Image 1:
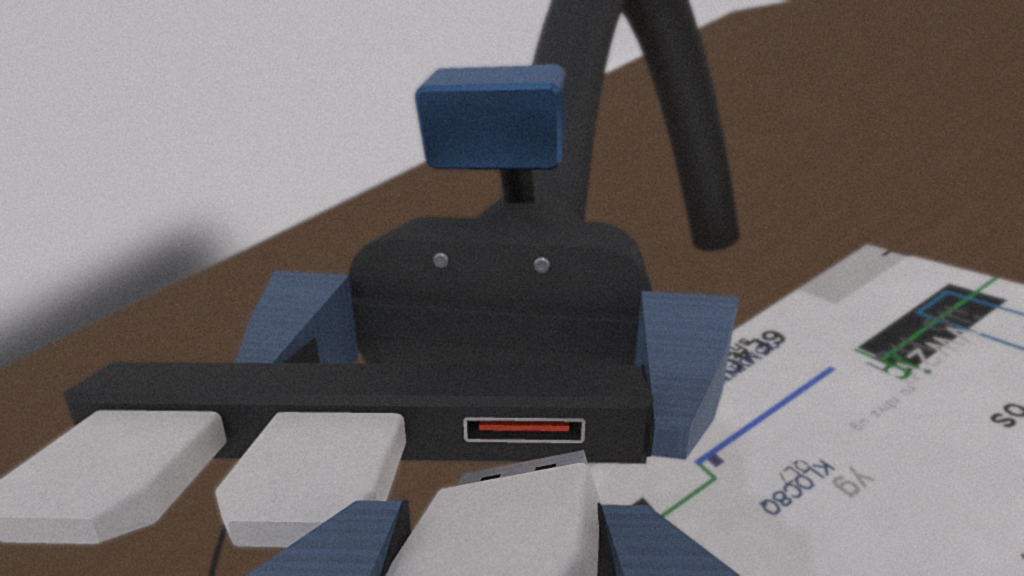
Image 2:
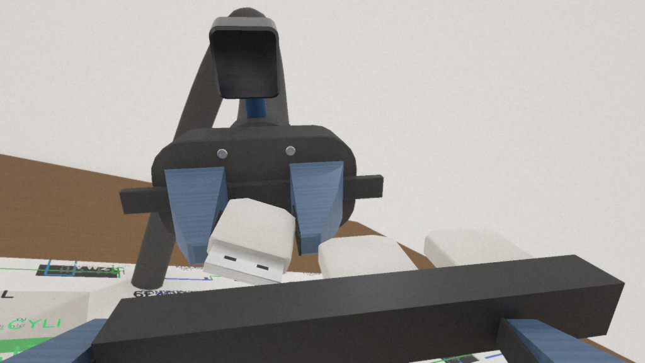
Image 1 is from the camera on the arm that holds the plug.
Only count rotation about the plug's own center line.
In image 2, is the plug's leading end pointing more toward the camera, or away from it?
Toward
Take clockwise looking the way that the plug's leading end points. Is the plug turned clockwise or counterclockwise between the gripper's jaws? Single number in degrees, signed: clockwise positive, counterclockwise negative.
-18
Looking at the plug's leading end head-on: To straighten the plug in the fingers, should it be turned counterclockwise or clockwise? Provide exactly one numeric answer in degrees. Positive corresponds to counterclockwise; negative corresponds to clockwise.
+18
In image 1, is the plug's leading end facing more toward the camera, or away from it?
Away
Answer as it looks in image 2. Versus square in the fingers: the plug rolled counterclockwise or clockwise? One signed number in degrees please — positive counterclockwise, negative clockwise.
-18
